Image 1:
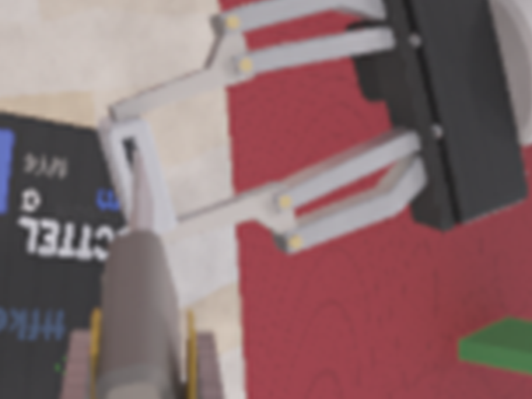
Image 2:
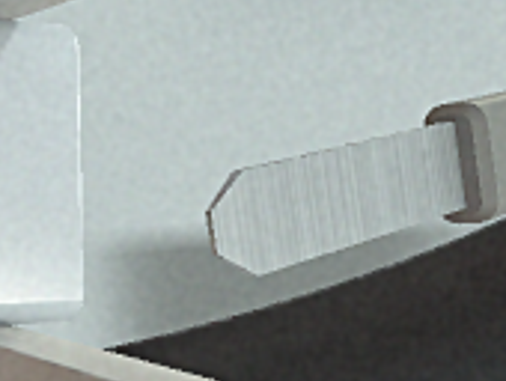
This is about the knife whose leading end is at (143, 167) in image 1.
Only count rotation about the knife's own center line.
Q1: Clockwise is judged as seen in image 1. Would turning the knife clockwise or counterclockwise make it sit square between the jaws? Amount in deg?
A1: clockwise, 14°
